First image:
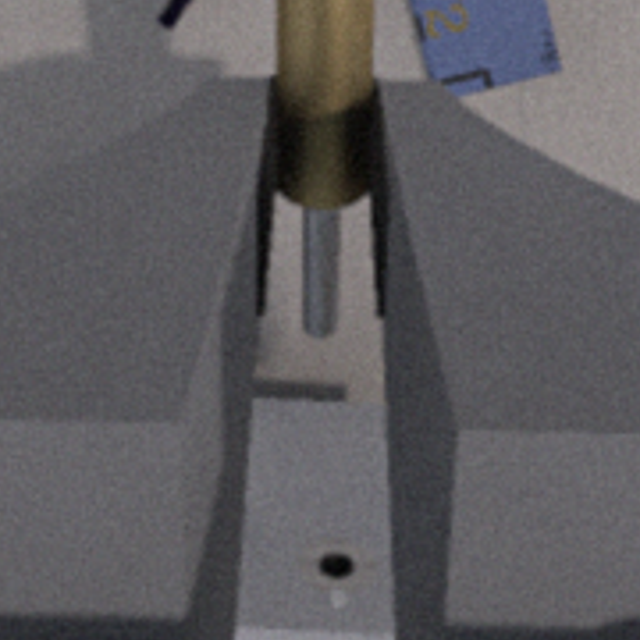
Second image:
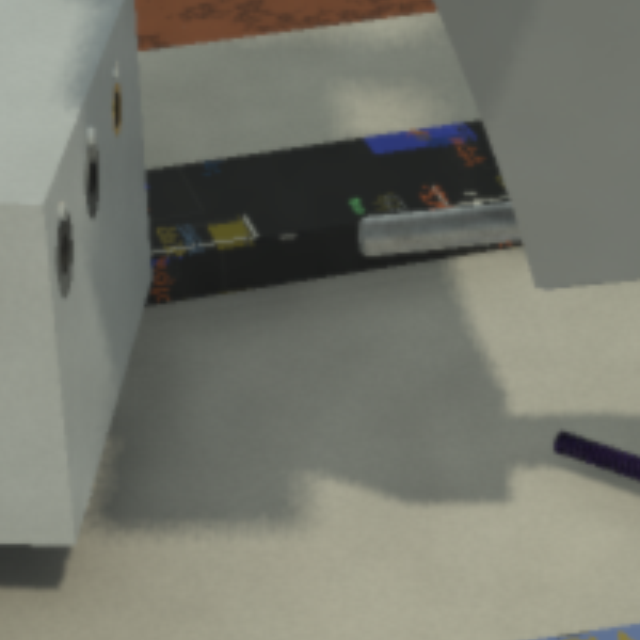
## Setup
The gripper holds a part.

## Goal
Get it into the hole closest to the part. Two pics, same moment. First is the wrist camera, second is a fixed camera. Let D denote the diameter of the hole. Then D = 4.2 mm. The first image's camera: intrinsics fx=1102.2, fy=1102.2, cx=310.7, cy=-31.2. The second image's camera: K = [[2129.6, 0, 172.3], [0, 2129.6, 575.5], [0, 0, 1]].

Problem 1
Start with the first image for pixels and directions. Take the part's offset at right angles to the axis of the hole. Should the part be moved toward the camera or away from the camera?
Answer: away from the camera

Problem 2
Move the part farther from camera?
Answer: Yes

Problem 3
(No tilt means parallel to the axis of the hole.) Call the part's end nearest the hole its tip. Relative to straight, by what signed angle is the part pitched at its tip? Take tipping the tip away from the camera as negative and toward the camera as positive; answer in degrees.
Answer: -7°

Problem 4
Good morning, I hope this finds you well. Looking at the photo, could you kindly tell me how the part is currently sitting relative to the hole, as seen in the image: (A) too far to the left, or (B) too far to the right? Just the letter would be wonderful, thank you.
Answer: A

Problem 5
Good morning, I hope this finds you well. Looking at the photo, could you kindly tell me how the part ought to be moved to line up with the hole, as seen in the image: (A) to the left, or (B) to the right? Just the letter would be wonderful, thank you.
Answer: B

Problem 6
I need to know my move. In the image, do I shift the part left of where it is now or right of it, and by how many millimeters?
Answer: Right of it, 3.4 mm

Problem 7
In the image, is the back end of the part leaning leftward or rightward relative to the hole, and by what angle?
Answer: Leftward, 2°

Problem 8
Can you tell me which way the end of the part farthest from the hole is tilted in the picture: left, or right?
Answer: Left
